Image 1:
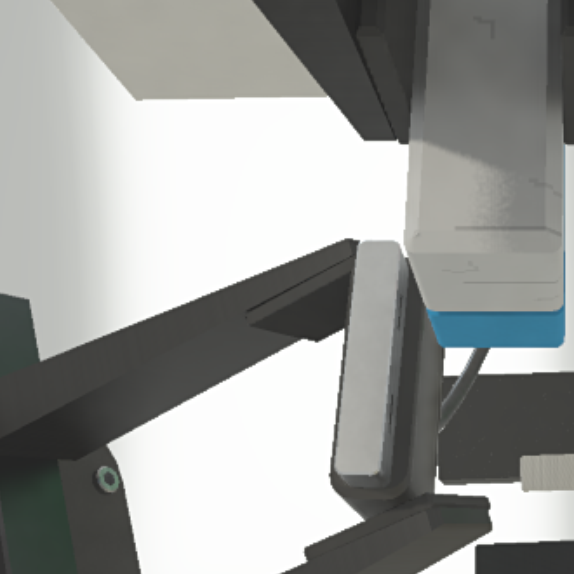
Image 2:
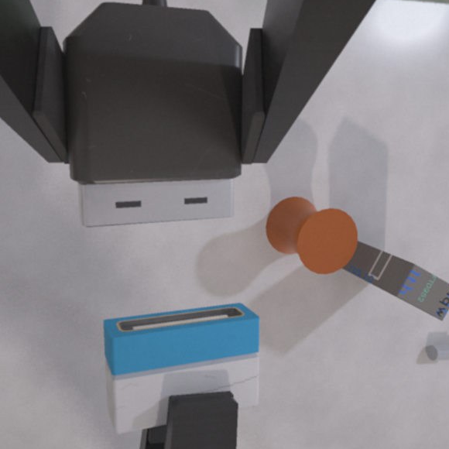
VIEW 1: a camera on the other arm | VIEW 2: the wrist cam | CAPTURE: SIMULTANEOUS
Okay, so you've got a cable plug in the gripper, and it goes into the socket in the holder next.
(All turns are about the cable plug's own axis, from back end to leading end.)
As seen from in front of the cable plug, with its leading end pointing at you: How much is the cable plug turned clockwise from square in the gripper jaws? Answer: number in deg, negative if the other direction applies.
20
